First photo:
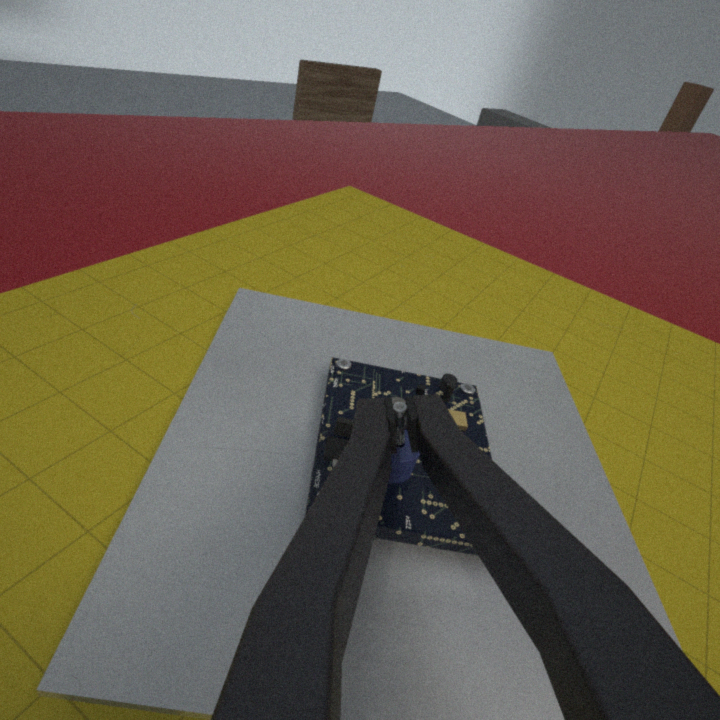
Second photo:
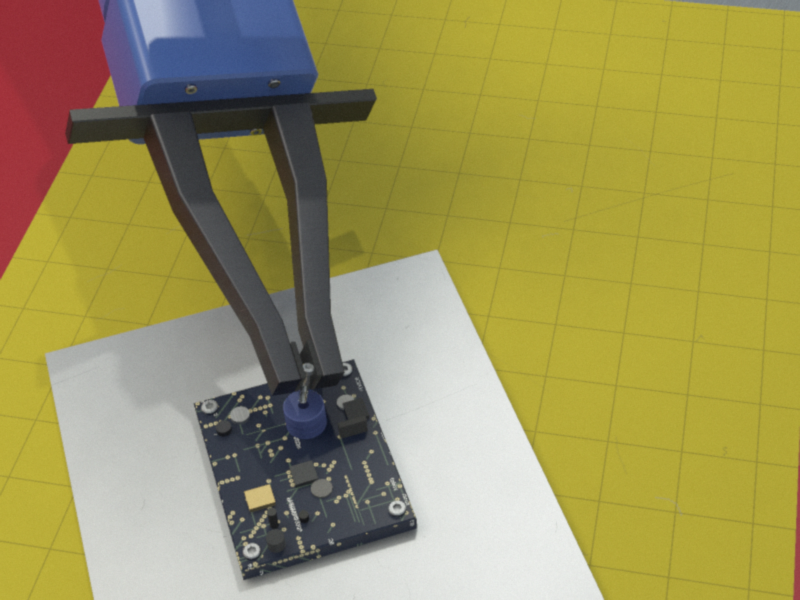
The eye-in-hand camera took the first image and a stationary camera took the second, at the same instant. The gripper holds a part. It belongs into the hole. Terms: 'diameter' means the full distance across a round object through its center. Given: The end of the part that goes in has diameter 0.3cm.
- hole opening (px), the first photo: (398, 443)
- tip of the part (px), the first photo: (400, 441)
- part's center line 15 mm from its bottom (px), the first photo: (399, 410)
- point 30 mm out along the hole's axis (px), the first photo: (424, 373)
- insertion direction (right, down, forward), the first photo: [-0.20, 0.79, 0.58]
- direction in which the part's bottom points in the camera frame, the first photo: [0.06, 0.75, 0.66]
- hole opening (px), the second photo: (303, 404)
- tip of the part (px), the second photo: (302, 400)
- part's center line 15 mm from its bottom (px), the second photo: (307, 370)
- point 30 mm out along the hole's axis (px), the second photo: (295, 352)
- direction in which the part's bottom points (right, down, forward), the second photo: [-0.17, 0.78, 0.61]
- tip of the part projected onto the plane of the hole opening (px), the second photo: (302, 403)
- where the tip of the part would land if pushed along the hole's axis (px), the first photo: (399, 444)

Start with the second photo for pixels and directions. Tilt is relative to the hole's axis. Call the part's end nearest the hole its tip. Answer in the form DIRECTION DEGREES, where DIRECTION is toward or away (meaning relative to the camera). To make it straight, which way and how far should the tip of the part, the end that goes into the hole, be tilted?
away 8

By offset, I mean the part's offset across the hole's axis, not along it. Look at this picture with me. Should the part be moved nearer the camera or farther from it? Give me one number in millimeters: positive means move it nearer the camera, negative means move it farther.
+0.7 mm

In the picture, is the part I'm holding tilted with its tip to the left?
Yes

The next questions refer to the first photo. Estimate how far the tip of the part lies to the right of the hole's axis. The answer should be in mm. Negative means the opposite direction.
0.2
